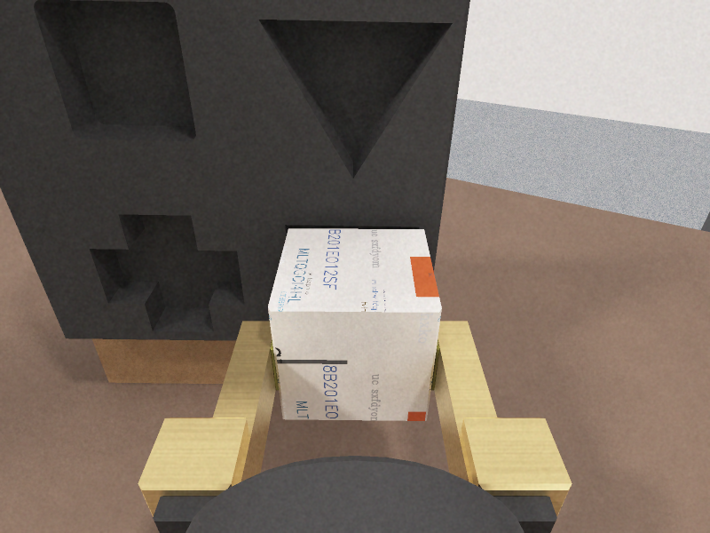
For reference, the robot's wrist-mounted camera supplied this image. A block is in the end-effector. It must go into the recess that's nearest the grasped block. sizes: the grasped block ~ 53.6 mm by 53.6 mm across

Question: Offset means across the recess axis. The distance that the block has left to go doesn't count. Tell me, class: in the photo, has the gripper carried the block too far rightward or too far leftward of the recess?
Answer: It has carried it too far rightward.
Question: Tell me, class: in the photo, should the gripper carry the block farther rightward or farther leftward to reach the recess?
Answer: It should carry it farther leftward.
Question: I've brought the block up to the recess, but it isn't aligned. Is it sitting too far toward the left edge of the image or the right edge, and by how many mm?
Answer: The right edge, 2.1 mm
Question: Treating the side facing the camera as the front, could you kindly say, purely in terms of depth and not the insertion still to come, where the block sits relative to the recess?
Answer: In front of it
